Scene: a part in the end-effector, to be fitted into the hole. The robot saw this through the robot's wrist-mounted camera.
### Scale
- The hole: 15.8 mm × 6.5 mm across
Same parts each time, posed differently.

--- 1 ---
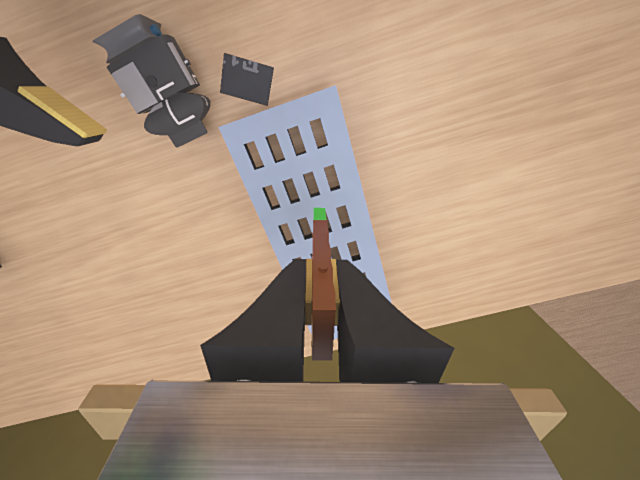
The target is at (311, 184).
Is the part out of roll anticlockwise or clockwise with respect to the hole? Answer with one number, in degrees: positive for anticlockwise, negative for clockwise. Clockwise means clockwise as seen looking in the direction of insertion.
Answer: -19.1
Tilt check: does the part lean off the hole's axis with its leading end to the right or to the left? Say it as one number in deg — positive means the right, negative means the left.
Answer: 1.3
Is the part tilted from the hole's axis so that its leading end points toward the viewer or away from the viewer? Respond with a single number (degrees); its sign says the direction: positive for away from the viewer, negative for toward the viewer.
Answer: -0.3
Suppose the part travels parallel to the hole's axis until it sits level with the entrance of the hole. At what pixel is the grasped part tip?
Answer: (317, 203)

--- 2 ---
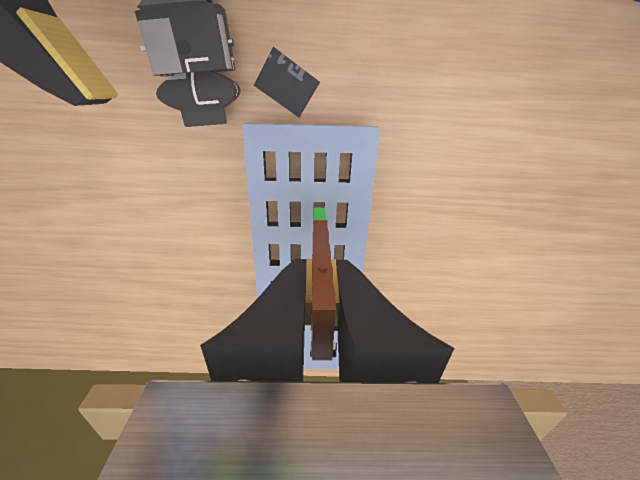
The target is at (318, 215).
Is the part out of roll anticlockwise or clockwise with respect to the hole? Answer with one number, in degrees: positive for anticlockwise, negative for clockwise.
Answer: 0.0
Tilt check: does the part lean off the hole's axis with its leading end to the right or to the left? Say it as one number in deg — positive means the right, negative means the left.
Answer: 0.0
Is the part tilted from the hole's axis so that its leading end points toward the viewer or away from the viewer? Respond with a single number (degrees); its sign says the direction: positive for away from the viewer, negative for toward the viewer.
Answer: 0.0
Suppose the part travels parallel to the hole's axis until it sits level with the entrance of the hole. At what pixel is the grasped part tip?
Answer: (318, 215)

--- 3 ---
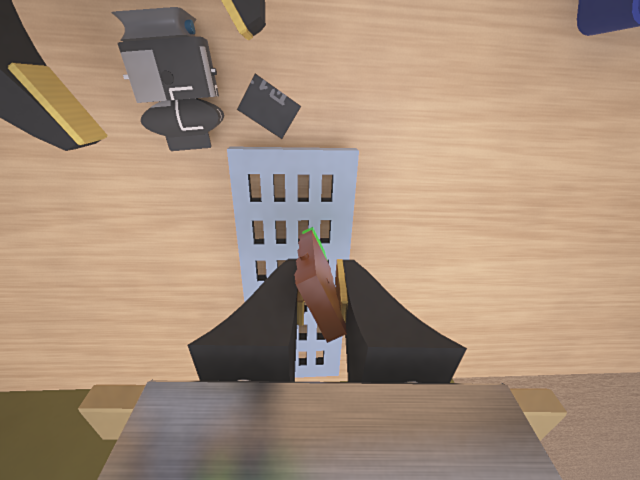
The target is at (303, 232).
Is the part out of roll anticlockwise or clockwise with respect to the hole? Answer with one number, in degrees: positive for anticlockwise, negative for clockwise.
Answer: 26.5
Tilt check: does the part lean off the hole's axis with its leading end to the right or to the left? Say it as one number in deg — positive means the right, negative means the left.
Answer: 0.7
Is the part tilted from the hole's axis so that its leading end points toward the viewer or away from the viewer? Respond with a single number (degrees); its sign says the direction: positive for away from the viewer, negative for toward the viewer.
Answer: 14.8
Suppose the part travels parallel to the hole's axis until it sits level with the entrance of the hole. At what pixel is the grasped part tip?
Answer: (312, 231)
